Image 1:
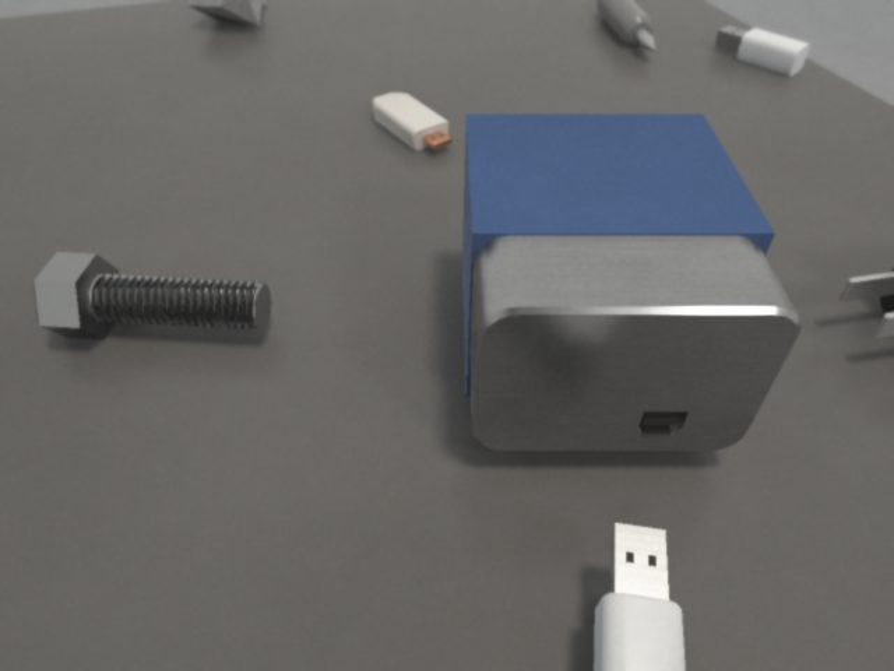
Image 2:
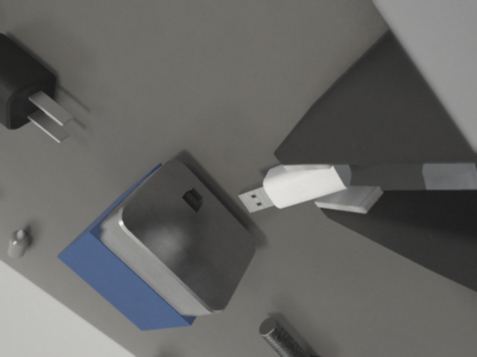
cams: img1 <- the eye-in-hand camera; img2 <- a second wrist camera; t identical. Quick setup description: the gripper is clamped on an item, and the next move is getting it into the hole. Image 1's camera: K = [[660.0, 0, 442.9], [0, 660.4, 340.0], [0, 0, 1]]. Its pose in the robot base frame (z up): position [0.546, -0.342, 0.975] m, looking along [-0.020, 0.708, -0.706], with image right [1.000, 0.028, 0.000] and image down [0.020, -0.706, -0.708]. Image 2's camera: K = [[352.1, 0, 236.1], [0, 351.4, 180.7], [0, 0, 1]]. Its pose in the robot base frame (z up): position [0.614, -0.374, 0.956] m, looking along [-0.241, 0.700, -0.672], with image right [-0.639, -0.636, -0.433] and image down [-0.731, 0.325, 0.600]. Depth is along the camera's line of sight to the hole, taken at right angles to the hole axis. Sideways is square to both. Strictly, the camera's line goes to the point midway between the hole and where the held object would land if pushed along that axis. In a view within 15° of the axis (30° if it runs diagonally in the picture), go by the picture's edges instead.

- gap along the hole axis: 22.9 mm
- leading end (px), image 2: (246, 198)
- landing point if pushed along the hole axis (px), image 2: (210, 215)
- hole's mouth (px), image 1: (661, 424)
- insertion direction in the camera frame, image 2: [-0.62, 0.35, 0.71]
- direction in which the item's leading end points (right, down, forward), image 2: [-0.76, 0.29, 0.58]
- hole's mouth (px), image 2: (194, 198)
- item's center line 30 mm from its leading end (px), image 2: (322, 172)
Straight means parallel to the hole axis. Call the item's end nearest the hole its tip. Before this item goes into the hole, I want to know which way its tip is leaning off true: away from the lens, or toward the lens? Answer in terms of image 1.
Toward the lens
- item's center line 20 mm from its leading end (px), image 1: (637, 661)
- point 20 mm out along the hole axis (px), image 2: (224, 181)
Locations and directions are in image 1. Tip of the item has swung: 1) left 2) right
2
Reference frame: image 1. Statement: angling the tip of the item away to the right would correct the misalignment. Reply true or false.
false
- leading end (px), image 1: (635, 533)
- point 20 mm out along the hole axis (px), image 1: (688, 517)
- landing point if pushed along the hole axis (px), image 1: (610, 424)
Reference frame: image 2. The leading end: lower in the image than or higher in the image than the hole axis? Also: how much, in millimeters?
lower, 9.1 mm
